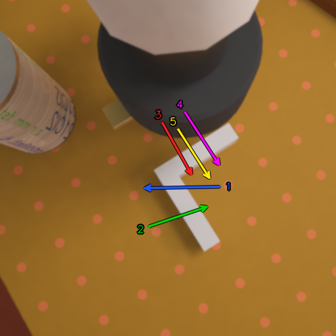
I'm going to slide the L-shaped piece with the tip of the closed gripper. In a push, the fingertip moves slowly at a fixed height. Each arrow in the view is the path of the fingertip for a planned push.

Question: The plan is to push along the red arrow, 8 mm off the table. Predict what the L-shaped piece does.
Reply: It slides along with almost no turn.
